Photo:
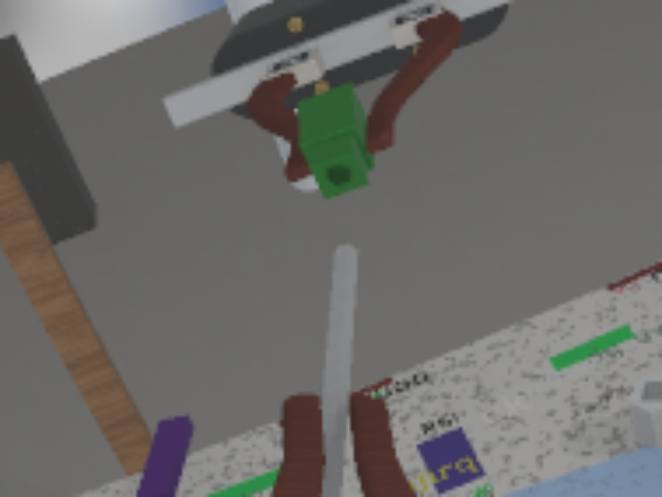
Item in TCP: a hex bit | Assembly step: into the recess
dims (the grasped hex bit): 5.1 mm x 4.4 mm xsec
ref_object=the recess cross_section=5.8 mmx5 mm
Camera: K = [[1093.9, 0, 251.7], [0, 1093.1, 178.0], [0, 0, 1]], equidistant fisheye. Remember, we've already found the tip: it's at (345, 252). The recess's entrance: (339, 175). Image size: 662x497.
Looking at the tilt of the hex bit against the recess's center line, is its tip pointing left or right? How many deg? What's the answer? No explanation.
Right, 5°

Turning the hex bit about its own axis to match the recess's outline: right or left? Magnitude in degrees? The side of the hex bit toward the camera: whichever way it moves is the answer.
Hard to tell from this view: probably between 13° left and 29° right. I'd look again from closer, or from another side.

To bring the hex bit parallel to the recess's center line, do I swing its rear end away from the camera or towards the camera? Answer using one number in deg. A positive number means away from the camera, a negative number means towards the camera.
-1
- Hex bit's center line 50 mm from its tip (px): (329, 452)
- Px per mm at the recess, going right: 4.7
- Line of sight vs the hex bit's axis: 39°
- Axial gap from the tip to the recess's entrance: 28 mm
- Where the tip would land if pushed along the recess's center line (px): (340, 171)
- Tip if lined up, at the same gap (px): (344, 257)
